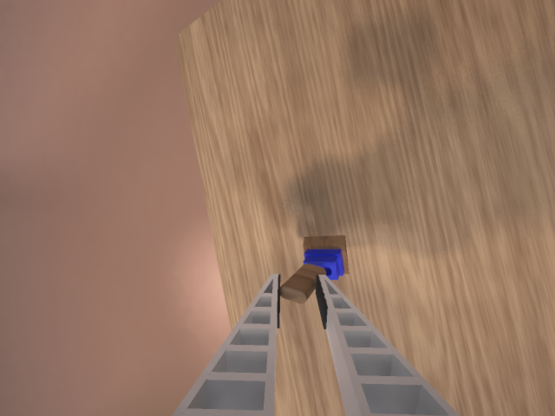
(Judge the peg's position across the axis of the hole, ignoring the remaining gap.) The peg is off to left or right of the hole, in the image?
Left
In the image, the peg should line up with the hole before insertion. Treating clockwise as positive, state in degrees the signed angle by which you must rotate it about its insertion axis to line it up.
-12°
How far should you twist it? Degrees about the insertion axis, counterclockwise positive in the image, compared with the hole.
+12
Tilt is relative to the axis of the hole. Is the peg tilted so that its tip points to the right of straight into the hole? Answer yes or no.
yes
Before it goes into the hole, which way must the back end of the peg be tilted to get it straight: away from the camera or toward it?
The back end must be tilted 4° away from the camera.
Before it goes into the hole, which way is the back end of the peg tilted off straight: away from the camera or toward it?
The back end is tilted 4° toward the camera.
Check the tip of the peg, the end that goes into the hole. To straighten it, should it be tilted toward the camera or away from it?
Toward the camera
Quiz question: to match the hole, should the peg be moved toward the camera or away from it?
Away from it
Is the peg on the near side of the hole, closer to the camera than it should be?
Yes
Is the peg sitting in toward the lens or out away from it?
in
